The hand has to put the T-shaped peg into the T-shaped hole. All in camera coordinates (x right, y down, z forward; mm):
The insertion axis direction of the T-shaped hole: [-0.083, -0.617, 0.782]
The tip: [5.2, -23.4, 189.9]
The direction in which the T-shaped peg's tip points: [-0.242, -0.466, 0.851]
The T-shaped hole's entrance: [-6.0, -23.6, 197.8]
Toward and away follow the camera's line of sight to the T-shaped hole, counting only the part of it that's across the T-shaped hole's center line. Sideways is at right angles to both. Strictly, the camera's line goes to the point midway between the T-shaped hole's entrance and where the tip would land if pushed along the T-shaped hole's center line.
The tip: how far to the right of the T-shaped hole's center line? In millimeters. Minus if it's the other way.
11.2
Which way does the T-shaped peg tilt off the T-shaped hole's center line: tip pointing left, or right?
left
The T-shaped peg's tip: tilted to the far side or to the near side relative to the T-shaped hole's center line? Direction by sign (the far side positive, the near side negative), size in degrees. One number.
8
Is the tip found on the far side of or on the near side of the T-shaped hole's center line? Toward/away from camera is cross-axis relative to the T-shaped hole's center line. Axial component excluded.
near side
